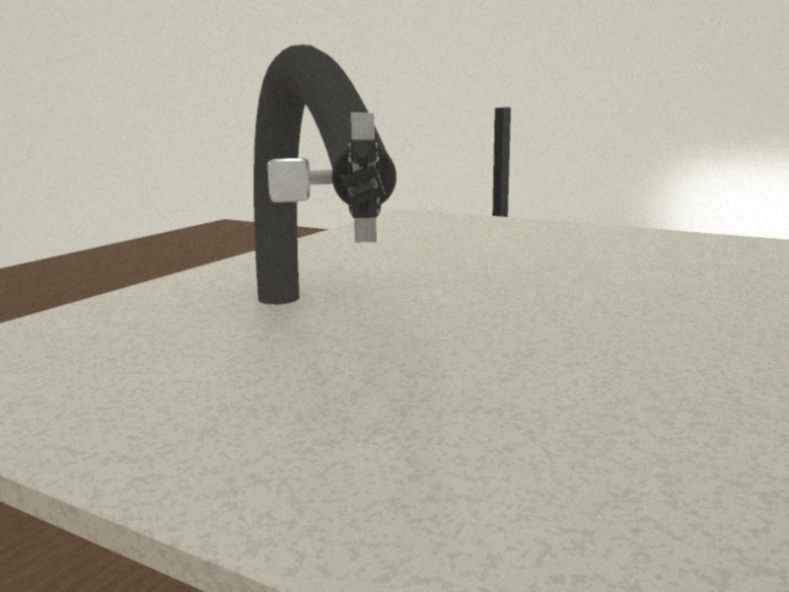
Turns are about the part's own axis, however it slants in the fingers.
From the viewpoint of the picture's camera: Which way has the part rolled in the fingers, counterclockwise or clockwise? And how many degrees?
counterclockwise, 19°

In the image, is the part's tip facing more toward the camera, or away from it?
toward

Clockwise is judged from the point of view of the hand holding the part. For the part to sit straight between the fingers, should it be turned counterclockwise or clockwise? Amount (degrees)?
counterclockwise, 19°

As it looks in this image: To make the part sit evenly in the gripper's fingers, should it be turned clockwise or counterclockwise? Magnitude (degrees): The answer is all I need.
clockwise, 19°

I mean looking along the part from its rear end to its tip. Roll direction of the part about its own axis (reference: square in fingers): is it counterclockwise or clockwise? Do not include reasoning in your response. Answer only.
clockwise
